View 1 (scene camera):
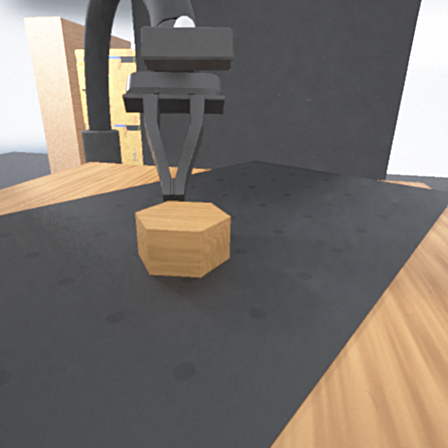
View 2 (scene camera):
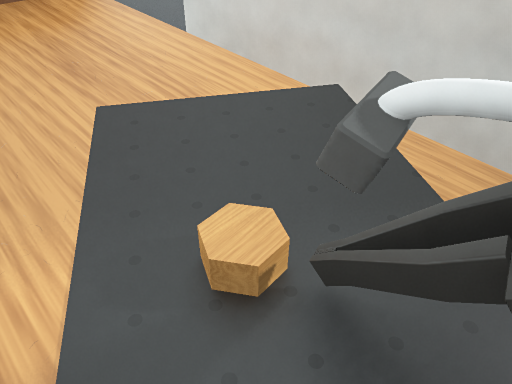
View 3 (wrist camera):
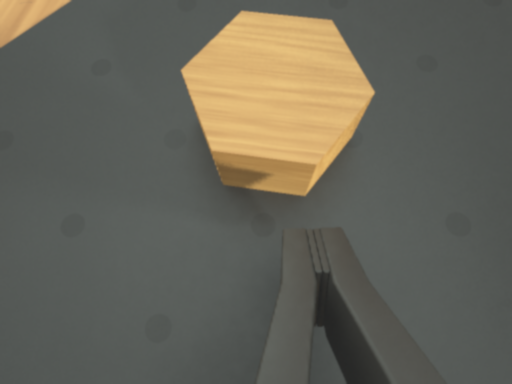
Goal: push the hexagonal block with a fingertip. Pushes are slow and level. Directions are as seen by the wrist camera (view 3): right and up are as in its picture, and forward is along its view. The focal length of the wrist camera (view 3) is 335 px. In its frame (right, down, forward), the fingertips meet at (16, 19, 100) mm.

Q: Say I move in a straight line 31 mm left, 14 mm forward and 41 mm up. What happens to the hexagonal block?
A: It slides, and turns clockwise by about 25° (seen from above).
